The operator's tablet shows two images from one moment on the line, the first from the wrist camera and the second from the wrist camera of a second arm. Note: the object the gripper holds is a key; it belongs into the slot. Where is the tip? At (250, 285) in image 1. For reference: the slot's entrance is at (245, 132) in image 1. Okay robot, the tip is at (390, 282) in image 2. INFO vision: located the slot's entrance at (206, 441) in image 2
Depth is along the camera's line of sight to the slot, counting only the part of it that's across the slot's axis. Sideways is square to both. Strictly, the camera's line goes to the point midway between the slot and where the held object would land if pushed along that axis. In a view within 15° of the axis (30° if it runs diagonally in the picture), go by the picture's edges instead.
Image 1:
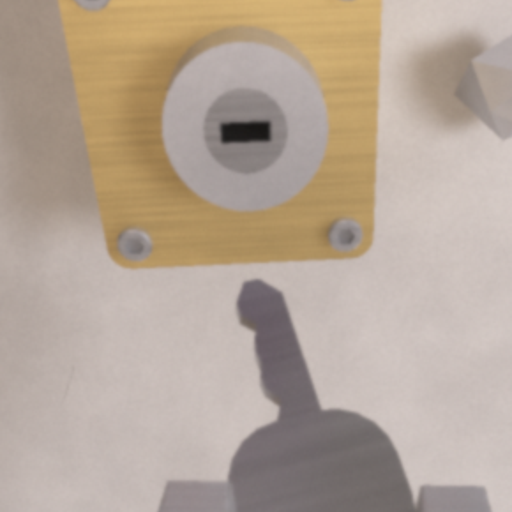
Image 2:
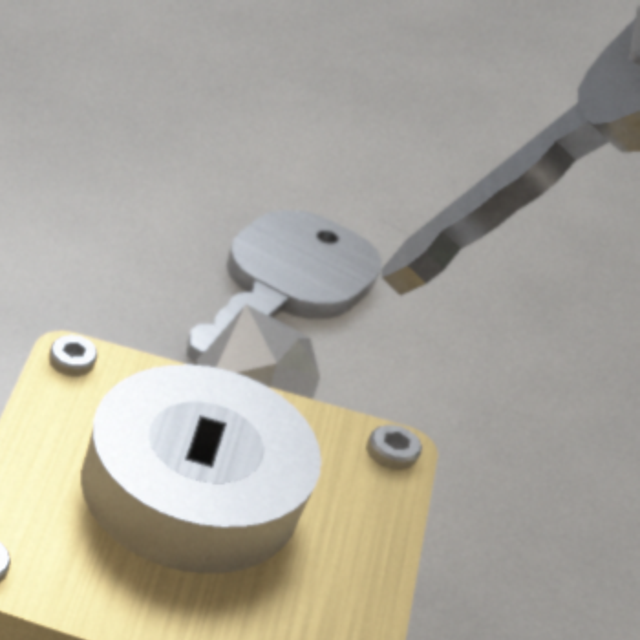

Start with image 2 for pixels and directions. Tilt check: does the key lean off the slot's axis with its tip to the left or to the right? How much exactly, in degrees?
29° left

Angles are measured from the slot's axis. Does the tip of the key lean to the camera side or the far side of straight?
It leans to the camera side, by 18°.

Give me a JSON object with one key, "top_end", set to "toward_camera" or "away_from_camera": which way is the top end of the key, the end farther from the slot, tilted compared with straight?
{"top_end": "away_from_camera"}
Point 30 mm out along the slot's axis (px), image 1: (245, 213)
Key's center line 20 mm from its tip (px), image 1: (290, 408)
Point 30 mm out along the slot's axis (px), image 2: (279, 239)
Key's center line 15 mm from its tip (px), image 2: (525, 177)
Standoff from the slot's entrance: 28.2 mm
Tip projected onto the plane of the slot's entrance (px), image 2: (305, 470)
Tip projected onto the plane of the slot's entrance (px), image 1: (249, 201)

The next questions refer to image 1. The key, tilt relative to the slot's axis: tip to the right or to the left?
Left

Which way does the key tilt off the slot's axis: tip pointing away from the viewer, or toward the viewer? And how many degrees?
30° toward

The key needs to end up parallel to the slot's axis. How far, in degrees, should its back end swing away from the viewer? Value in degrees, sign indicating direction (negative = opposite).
-30
